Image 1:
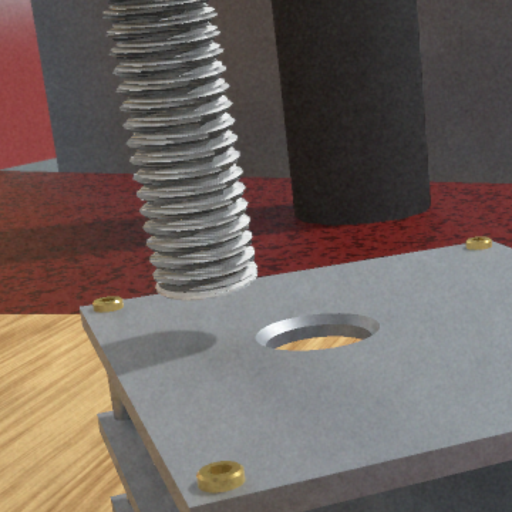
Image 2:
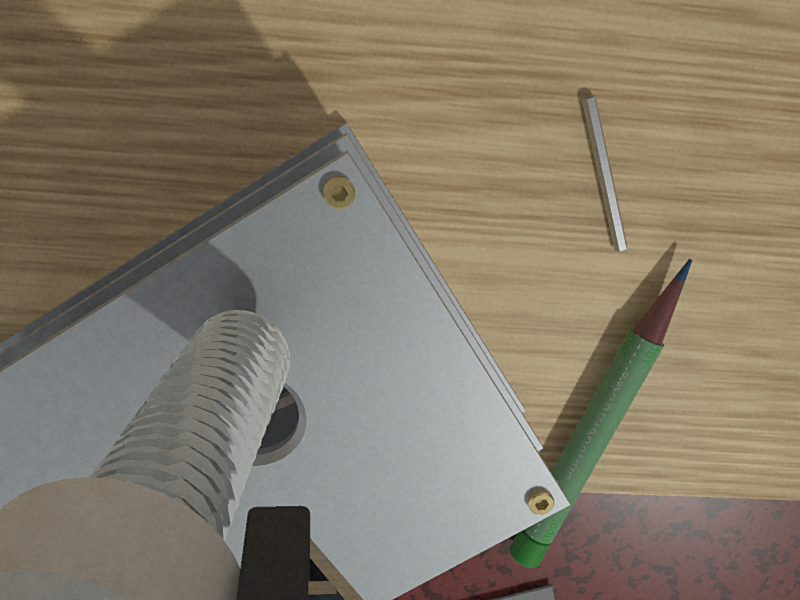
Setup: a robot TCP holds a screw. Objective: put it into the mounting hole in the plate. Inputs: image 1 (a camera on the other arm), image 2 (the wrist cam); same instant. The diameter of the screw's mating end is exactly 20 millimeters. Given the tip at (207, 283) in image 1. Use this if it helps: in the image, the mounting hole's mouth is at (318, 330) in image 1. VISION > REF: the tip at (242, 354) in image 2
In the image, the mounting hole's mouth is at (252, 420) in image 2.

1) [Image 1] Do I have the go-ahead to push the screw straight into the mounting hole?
Not yet. Swing the screw's rear end 2° to the right and 5° further from the camera, pivoting on its tip. Move the screw 19.7 mm to the right and 6.8 mm nearer to the camera. Then guide it straight in.
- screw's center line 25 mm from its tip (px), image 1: (185, 155)
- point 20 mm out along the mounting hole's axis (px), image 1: (307, 228)
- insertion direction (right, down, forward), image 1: [0.07, 0.96, 0.29]
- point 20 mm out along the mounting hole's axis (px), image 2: (240, 472)
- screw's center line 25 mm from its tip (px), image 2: (207, 417)
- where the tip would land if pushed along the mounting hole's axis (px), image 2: (248, 334)
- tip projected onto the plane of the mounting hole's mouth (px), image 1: (214, 332)
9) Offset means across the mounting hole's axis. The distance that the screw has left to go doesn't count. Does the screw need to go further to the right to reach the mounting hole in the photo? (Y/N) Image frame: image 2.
Y
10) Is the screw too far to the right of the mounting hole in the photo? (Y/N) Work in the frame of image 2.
N
